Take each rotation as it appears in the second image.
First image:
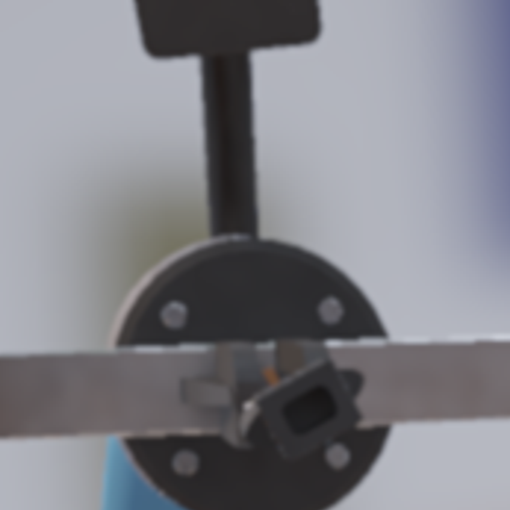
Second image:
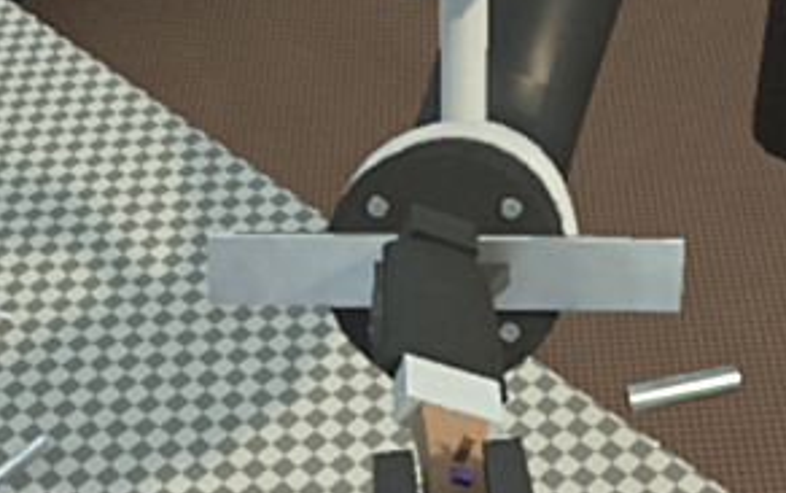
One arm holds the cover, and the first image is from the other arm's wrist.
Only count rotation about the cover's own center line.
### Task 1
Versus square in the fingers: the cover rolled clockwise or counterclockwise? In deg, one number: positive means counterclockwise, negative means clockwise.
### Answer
-26.3
